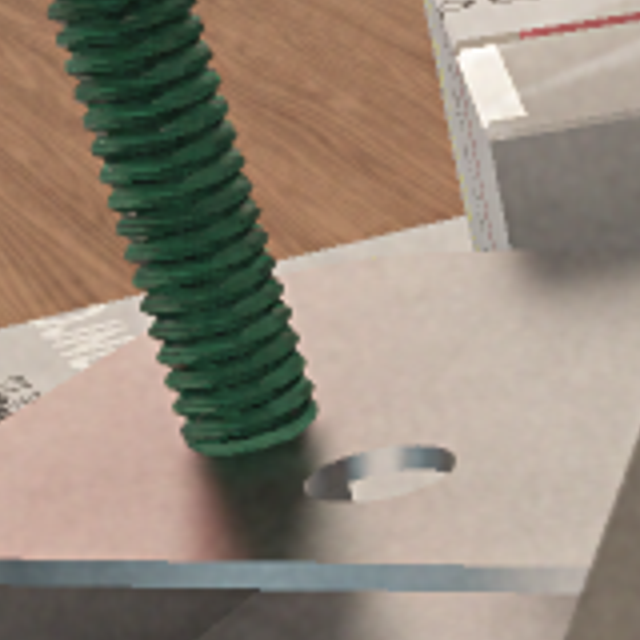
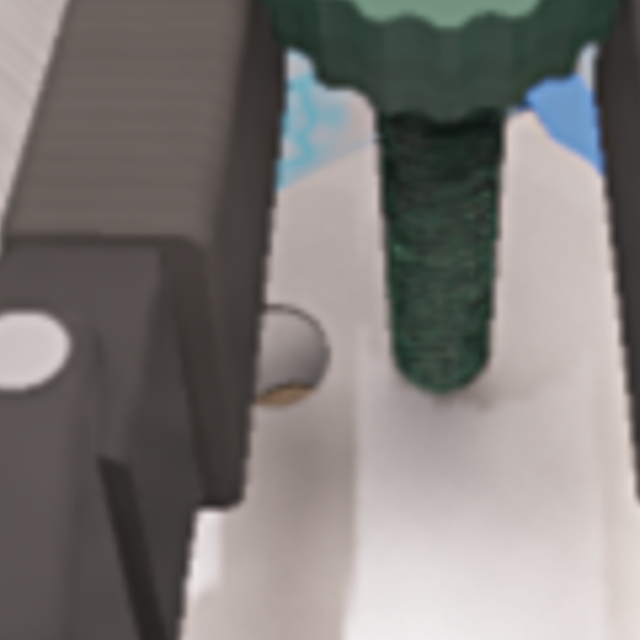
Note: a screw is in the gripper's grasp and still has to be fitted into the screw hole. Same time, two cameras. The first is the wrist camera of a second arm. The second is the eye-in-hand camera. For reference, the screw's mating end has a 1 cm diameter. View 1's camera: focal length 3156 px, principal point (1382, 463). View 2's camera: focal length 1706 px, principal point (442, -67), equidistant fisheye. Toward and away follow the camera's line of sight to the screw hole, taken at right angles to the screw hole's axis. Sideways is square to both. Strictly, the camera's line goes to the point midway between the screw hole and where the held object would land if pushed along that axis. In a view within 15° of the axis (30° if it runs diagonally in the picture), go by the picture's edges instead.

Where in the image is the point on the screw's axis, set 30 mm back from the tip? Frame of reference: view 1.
(132, 40)
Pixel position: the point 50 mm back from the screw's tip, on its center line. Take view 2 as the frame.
(440, 48)
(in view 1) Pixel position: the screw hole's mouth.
(380, 473)
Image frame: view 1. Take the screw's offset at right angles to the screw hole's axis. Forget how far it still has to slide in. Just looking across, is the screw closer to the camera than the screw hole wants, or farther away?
farther away
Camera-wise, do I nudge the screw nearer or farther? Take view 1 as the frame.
nearer
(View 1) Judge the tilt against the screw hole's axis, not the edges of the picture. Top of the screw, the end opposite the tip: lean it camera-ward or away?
Away
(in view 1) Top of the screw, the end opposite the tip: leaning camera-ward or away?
Camera-ward
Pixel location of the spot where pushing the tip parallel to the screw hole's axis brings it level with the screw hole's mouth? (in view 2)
(440, 350)
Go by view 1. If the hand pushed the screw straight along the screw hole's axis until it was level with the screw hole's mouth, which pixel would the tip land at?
(255, 435)
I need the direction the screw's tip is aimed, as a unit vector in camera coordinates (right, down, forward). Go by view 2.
[0.00, 0.62, 0.79]
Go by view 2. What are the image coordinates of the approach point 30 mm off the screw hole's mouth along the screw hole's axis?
(242, 227)
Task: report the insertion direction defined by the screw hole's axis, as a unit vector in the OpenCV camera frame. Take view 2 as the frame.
[0.00, 0.56, 0.83]
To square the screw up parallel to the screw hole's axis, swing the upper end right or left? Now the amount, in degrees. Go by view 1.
right, 4°
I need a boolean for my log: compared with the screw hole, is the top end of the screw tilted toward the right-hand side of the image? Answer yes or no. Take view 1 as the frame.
no
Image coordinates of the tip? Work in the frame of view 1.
(253, 429)
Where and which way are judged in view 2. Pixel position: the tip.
(440, 348)
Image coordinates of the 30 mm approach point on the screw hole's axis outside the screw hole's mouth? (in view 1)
(291, 60)
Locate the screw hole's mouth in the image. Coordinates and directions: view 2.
(274, 356)
